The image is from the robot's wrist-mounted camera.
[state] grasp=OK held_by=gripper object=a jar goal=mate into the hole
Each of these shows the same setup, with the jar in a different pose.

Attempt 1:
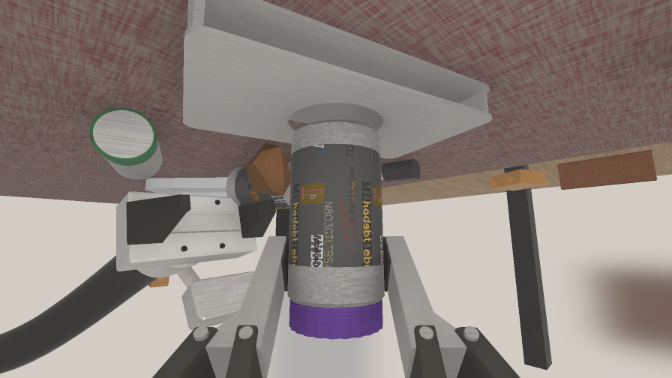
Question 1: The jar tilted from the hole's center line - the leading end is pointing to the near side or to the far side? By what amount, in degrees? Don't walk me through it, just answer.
0.0 deg
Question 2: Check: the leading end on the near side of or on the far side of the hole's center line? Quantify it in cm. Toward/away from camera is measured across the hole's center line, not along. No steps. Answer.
0.02 cm to the near side
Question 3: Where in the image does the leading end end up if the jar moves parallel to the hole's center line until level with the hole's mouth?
[336, 126]
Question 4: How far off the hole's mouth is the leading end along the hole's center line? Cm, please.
0.56 cm

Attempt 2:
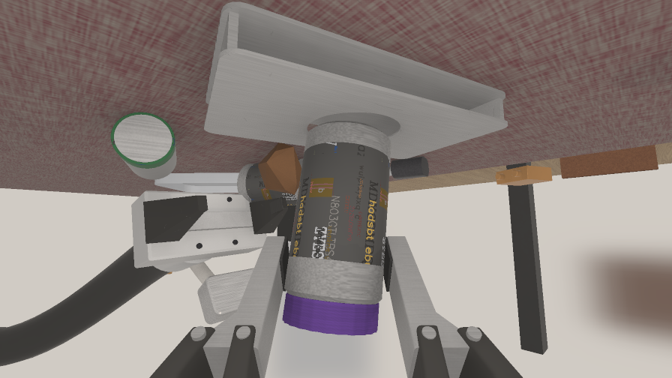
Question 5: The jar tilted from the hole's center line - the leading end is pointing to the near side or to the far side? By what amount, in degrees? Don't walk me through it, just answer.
8.4 deg to the far side
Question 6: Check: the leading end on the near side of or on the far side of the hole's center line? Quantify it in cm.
0.22 cm to the far side
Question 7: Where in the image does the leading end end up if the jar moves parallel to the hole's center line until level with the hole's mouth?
[348, 133]
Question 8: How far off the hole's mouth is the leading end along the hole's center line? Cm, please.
0.39 cm

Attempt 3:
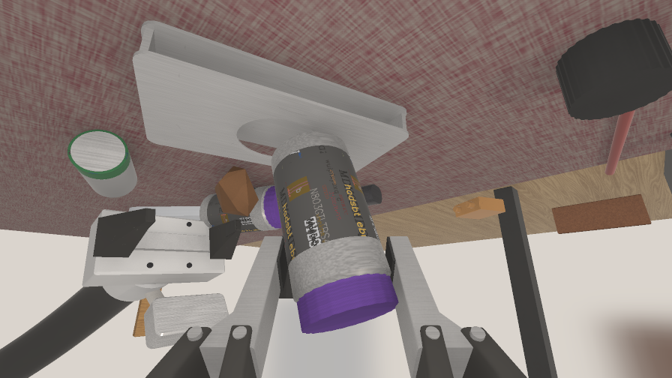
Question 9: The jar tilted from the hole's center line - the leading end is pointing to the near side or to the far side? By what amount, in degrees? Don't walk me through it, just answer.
16.1 deg to the far side
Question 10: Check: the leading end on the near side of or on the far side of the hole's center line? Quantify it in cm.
0.43 cm to the near side
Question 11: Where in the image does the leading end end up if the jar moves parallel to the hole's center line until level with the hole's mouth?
[309, 141]
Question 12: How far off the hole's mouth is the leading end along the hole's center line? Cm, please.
1.09 cm

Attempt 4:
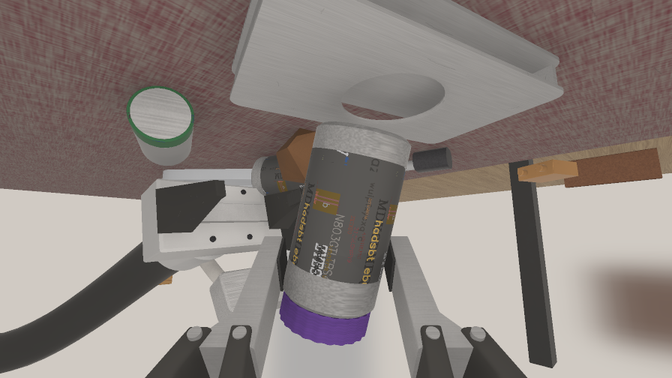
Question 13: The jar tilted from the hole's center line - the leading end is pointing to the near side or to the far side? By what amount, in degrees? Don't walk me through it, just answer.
10.1 deg to the near side
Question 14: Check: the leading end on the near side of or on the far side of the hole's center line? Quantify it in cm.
0.34 cm to the near side
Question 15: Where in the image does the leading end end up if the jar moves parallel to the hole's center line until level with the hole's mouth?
[363, 102]
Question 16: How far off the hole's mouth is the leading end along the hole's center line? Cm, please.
1.71 cm

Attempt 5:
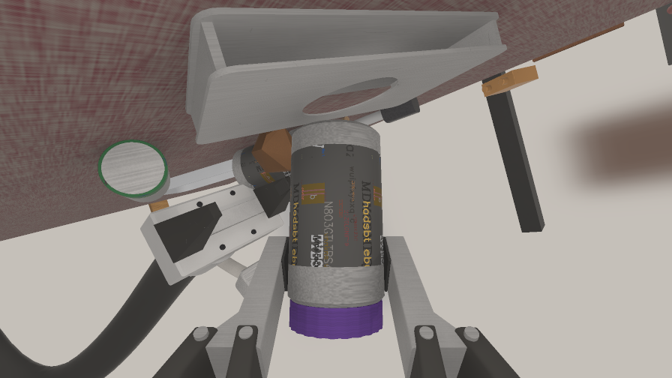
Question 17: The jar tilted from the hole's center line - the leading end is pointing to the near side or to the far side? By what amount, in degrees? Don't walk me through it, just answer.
15.2 deg to the far side
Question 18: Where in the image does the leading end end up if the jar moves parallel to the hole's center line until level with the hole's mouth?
[327, 108]
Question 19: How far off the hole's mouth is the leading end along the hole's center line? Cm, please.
1.51 cm

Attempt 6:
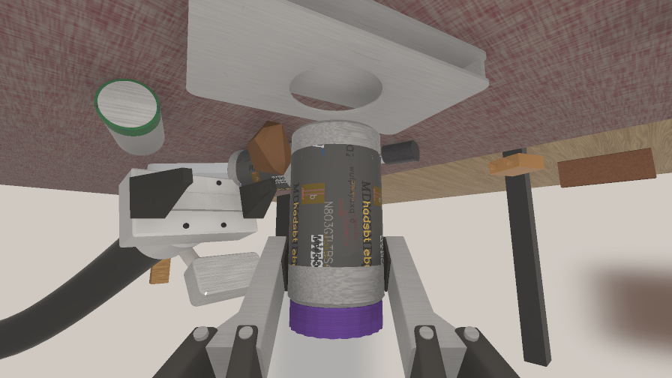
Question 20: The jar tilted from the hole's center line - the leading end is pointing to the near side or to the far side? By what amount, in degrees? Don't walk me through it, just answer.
0.0 deg
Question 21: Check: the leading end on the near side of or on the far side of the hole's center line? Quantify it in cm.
0.00 cm
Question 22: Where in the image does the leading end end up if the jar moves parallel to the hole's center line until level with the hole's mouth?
[336, 93]
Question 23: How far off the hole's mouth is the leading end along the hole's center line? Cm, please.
2.47 cm

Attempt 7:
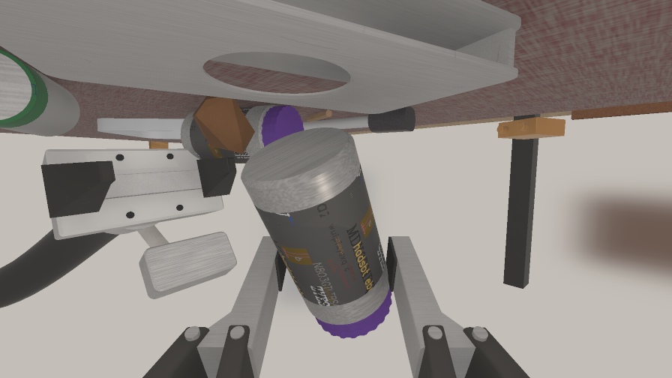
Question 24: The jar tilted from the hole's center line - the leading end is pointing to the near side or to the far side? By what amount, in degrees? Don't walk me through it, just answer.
24.9 deg to the near side
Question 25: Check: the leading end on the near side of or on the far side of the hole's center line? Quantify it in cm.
0.75 cm to the far side
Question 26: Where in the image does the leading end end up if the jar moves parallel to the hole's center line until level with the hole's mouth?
[295, 87]
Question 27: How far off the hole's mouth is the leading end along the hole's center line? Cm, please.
2.47 cm

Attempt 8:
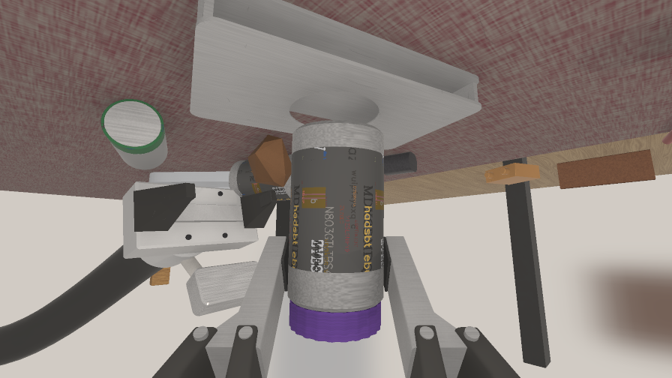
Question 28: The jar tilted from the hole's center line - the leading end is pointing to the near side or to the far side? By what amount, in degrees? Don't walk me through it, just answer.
5.1 deg to the near side
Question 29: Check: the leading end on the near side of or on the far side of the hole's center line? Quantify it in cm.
1.32 cm to the near side
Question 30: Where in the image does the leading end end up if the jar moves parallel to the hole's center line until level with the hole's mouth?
[338, 104]
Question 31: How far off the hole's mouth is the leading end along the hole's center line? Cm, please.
1.60 cm
